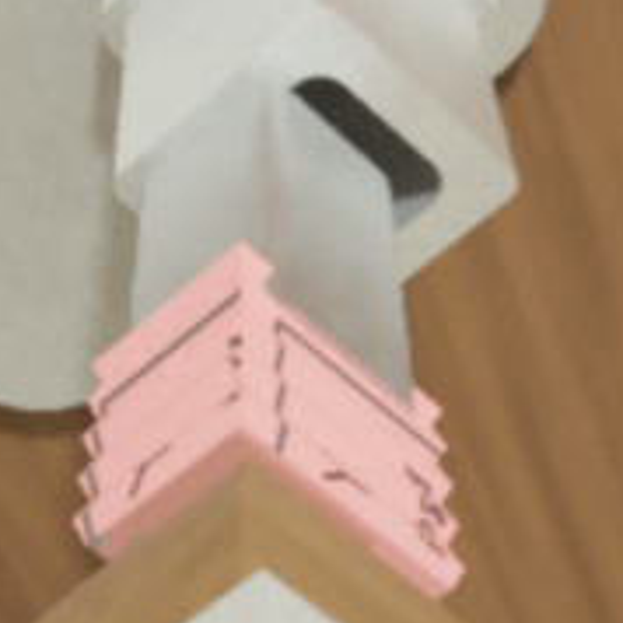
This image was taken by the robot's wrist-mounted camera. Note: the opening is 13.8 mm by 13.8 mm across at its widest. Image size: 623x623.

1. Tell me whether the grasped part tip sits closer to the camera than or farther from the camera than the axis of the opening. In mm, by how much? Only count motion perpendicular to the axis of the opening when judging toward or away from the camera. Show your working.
Tip at [265, 184], opening at [316, 185]
Gap along the axis ≈ 0.3 mm
Pushed straight in, it lands at [265, 182]
Its miss has a component of 6.9 px closer to the camera
Scale that way ≈ 12.2 px/mm
Offset = 6.9 / 12.2 = 0.6 mm
Answer: 0.6 mm closer

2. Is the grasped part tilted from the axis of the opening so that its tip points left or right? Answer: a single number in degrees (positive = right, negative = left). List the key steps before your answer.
Tip at [265, 184]
30 mm back along its center line: [269, 478]
If it were straight, that would be at [280, 486]
The difference has a component of 10.1 px left
At about 18.4 px/mm, that's 10.1 / 18.4 = 0.5 mm
Its tail end leans asin(0.5 / 30) = 1° that way, so its tip points right
Answer: 1

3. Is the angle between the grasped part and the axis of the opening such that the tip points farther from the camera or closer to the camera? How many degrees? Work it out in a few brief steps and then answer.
If it were straight, the grasped part would be seen about 33° from end-on
It's seen about 32° from end-on
Its tail end leans 33 - 32 = 1° closer to the camera, so its tip points farther from the camera
Answer: 1° farther

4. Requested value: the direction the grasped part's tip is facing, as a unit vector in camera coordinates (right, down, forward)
[0.00, -0.52, 0.86]
